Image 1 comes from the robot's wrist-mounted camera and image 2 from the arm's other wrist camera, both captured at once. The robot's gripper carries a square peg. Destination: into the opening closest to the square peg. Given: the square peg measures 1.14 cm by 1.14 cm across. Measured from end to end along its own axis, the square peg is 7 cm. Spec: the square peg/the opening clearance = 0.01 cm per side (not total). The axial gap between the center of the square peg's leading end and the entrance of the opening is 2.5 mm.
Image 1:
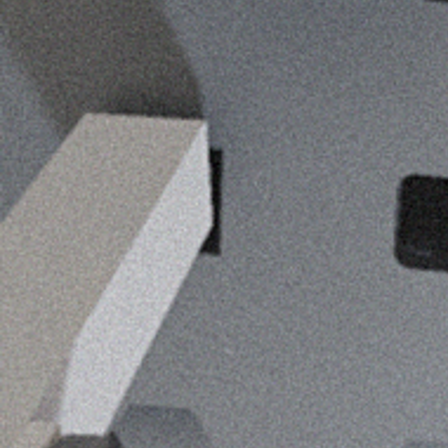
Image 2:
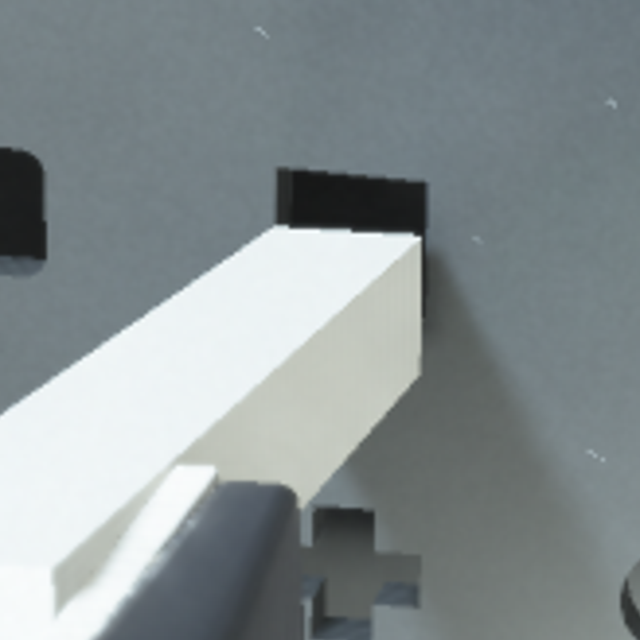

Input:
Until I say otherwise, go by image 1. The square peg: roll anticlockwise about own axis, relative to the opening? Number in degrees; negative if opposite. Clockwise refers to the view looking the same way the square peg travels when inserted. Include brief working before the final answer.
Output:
Across its tip, its midline runs from (90, 166) to (208, 173)
Matched to the opening, that would run from (90, 164) to (208, 175)
So it's rolled about 2° anticlockwise
Final answer: 2
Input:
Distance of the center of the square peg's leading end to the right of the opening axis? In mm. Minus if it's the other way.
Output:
0.0
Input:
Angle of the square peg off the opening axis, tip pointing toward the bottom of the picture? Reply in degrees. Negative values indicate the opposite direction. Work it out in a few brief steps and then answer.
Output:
Tip at (149, 169)
30 mm back along its center line: (52, 324)
If it were straight, that would be at (47, 292)
The difference has a component of 33.2 px toward the bottom of the picture
At about 11.12 px/mm, that's 33.2 / 11.12 = 3.0 mm
Its tail end leans asin(3.0 / 30) = 6° that way, so its tip points toward the top of the picture
Final answer: -6
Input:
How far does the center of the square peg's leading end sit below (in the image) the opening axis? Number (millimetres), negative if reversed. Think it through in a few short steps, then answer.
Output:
Tip at (149, 169), opening at (162, 197)
Gap along the axis ≈ 2.5 mm
Pushed straight in, it lands at (156, 161)
Its miss has a component of 35.9 px toward the top of the picture
Scale that way ≈ 9.35 px/mm
Offset = 35.9 / 9.35 = 3.8 mm
Final answer: -3.8
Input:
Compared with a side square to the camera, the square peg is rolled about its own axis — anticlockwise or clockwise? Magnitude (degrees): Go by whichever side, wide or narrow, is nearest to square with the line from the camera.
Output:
anticlockwise, 31°
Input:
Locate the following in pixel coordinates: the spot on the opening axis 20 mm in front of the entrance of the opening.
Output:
(101, 275)
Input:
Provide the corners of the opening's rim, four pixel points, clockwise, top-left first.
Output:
(103, 137), (221, 149), (219, 255), (103, 243)
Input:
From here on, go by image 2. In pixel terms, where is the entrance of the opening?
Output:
(350, 245)
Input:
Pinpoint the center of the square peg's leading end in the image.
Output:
(347, 301)
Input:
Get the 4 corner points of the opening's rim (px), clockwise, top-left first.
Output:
(276, 169), (427, 184), (422, 319), (274, 305)
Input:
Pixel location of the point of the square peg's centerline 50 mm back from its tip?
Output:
(95, 526)
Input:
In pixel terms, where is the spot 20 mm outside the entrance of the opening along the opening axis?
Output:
(273, 336)
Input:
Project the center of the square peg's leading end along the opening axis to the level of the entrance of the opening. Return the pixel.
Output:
(356, 290)
